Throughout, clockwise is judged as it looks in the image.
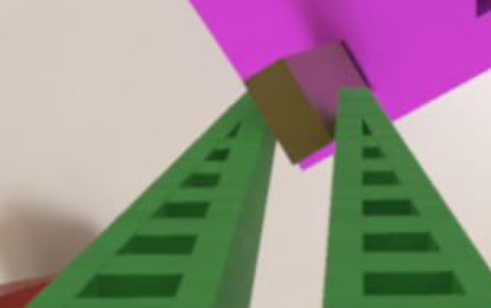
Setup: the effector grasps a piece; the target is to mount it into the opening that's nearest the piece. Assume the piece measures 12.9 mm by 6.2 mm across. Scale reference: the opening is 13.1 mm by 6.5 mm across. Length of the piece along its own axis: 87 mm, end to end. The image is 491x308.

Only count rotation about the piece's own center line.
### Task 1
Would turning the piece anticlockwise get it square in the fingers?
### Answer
No
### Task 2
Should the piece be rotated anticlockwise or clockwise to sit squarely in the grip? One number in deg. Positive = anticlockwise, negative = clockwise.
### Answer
-30
